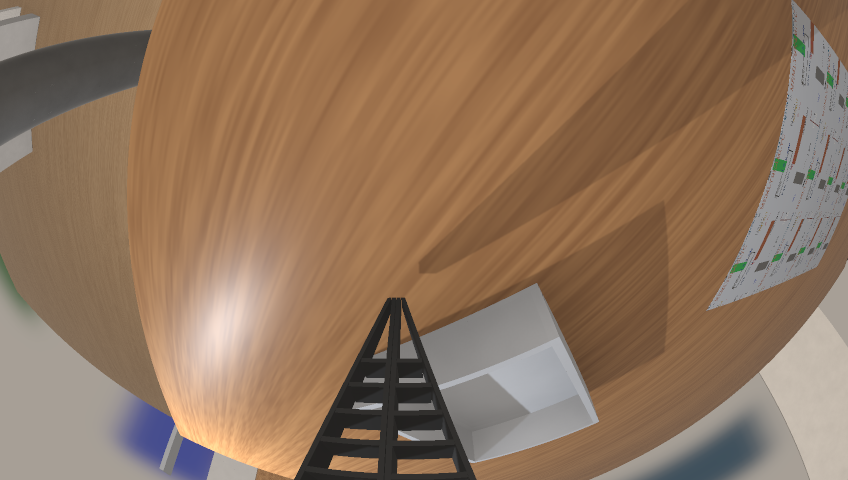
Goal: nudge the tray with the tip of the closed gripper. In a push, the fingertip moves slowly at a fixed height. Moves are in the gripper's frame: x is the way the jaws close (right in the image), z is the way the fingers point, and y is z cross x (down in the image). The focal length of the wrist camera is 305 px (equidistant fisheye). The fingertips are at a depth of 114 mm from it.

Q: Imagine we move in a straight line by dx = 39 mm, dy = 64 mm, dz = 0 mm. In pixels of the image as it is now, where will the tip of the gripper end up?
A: (479, 382)

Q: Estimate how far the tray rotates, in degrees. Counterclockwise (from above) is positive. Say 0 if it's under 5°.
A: 0
